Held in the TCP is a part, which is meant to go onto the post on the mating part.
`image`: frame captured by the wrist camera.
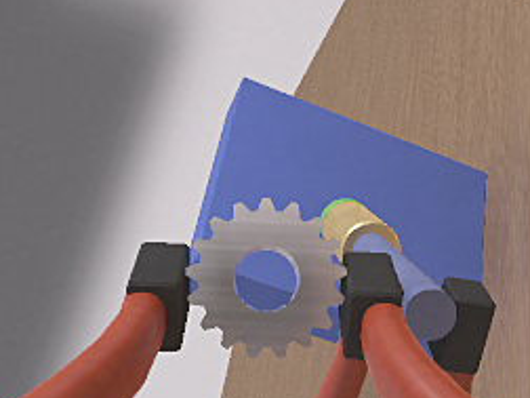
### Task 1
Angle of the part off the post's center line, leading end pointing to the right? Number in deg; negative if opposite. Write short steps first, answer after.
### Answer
Leading end at [266, 280]
10 mm back along its center line: [266, 279]
If it were straight, that would be at [269, 293]
The difference has a component of 2.5 px to the left
At about 6.4 px/mm, that's 2.5 / 6.4 = 0.4 mm
Its back end leans asin(0.4 / 10) = 2° that way, so its leading end points to the right
So: 2
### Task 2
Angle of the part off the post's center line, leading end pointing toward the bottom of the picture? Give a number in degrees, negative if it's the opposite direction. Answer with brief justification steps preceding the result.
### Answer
Leading end at [266, 280]
10 mm back along its center line: [266, 279]
If it were straight, that would be at [269, 293]
The difference has a component of 14.1 px toward the top of the picture
At about 6.26 px/mm, that's 14.1 / 6.26 = 2.3 mm
Its back end leans asin(2.3 / 10) = 13° that way, so its leading end points toward the bottom of the picture
So: 13
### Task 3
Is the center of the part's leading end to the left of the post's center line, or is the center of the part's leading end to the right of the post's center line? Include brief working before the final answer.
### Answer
Leading end at [266, 280], post at [430, 315]
Gap along the axis ≈ 5.2 mm
Pushed straight on, it lands at [264, 274]
Its miss has a component of 166.4 px to the left
Scale that way ≈ 5.65 px/mm
Offset = 166.4 / 5.65 = 29.5 mm
So: Left
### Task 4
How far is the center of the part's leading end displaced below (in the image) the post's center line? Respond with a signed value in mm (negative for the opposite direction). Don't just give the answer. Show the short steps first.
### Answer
Leading end at [266, 280], post at [430, 315]
Gap along the axis ≈ 5.2 mm
Pushed straight on, it lands at [264, 274]
Its miss has a component of 43.8 px toward the top of the picture
Scale that way ≈ 5.56 px/mm
Offset = 43.8 / 5.56 = 7.9 mm
So: -7.9
